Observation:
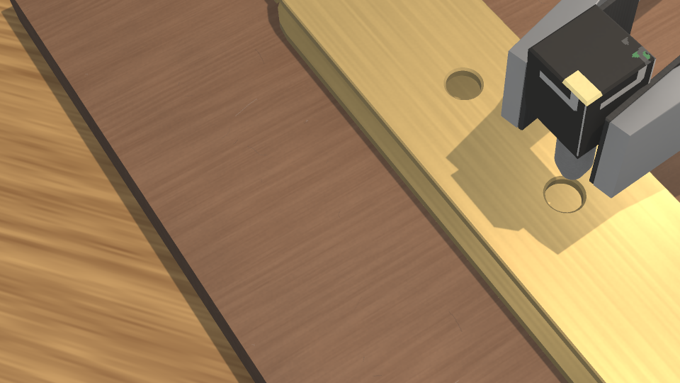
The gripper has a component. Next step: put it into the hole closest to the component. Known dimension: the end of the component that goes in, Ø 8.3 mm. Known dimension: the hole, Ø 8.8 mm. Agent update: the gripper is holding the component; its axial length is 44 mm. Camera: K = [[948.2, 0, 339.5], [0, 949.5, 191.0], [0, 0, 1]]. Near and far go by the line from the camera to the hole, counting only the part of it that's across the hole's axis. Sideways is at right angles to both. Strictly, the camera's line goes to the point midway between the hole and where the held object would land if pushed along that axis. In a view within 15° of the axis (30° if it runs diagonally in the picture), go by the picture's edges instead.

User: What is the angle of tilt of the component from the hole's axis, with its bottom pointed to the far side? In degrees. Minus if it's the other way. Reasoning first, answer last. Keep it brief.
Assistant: If it were straight, the component would be seen about 33° from end-on
It's seen about 29° from end-on
Its rear end leans 33 - 29 = 4° to the near side, so its bottom points to the far side
Answer: 4

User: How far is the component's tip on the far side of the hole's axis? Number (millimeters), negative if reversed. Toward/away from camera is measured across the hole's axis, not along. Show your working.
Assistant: Bottom at (572,169), hole at (564,194)
Gap along the axis ≈ 12.7 mm
Pushed straight in, it lands at (561,197)
Its miss has a component of 4.0 px to the near side
Scale that way ≈ 3.71 px/mm
Offset = 4.0 / 3.71 = 1.1 mm
Answer: -1.1
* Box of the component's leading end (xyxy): [559, 158, 584, 179]
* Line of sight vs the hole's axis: 31 degrees
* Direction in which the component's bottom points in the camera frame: [0.14, 0.46, 0.88]
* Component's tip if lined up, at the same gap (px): (575,166)
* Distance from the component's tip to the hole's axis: 1.2 mm
